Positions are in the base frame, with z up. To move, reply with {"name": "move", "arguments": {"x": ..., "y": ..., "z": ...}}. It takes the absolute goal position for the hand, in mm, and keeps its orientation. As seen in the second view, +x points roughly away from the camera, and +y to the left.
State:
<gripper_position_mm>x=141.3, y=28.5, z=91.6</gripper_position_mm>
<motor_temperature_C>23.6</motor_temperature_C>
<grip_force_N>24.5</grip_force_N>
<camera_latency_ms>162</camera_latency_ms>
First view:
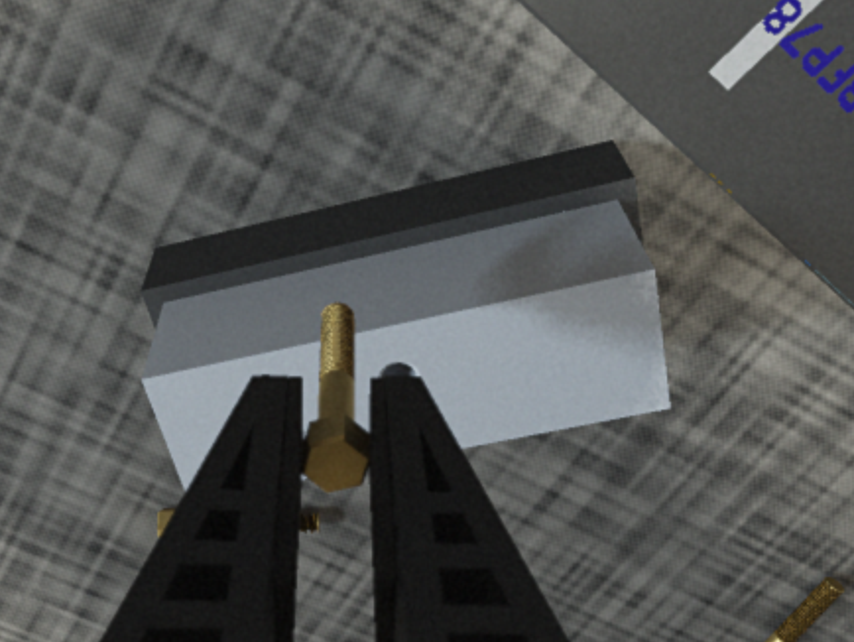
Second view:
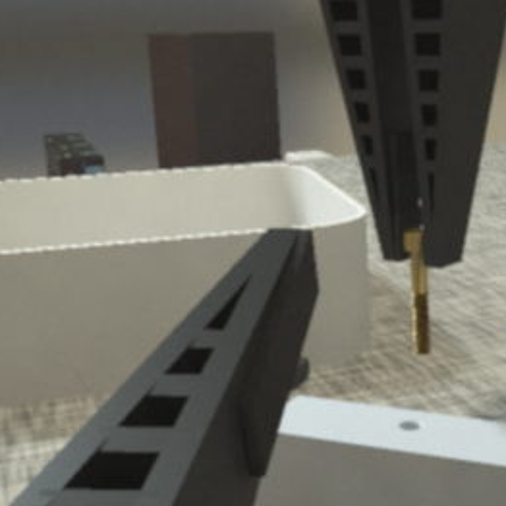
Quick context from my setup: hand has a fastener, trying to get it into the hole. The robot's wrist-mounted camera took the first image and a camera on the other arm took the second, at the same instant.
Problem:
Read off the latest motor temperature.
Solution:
23.6 C
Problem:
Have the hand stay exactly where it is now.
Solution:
{"name": "move", "arguments": {"x": 141.3, "y": 28.5, "z": 91.6}}
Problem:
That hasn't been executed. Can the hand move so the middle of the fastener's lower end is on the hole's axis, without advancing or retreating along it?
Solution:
{"name": "move", "arguments": {"x": 124.0, "y": 30.1, "z": 91.6}}
